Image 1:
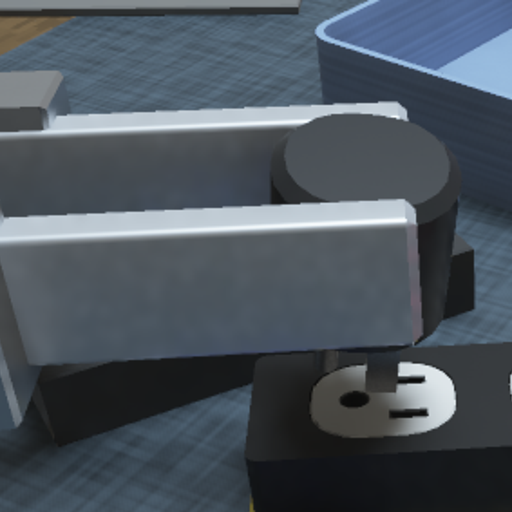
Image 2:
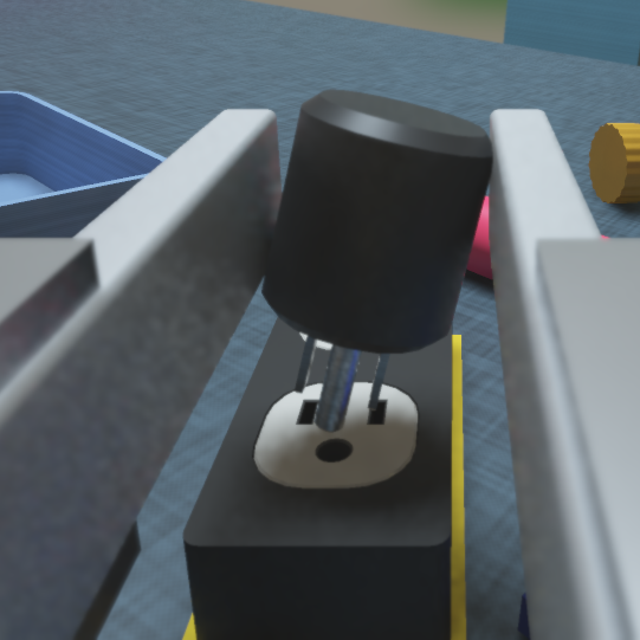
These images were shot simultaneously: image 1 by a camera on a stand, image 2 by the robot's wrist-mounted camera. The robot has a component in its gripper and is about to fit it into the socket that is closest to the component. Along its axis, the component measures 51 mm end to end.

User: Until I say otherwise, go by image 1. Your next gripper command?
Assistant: Tilt the component's rear end 7 degrees to the left and 14 degrees away from the viewer, pivoting on its tip. Shift the component 5.2 mm to the right. Then push it straight in.
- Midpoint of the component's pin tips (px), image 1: [354, 367]
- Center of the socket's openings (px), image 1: [382, 397]
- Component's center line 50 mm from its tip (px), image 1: [367, 165]
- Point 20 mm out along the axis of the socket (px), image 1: [376, 313]
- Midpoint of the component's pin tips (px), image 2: [333, 408]
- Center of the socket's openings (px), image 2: [338, 428]
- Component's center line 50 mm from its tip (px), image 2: [402, 120]
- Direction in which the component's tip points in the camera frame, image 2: [-0.24, 0.95, 0.18]
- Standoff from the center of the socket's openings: 7.9 mm
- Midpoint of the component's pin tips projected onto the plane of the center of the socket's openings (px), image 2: [335, 447]
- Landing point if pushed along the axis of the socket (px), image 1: [357, 399]

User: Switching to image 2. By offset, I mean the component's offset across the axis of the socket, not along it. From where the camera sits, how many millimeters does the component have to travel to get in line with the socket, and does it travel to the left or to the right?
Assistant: 0.8 mm, to the right

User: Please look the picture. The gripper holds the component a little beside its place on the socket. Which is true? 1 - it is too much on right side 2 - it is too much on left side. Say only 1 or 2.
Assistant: 2
